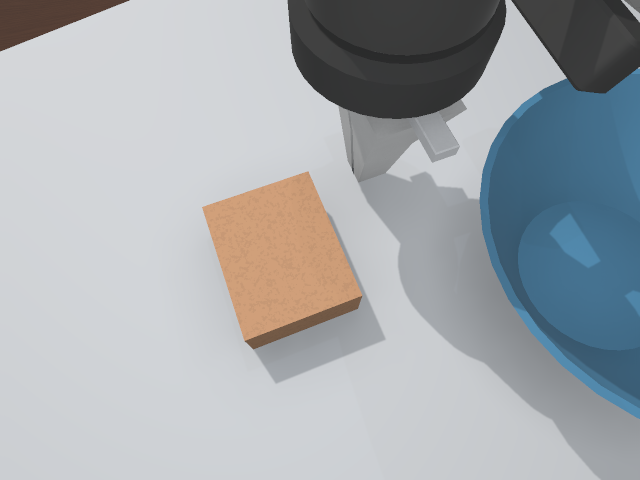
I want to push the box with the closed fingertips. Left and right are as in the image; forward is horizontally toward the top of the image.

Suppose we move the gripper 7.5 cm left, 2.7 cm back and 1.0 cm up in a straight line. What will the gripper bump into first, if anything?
The box
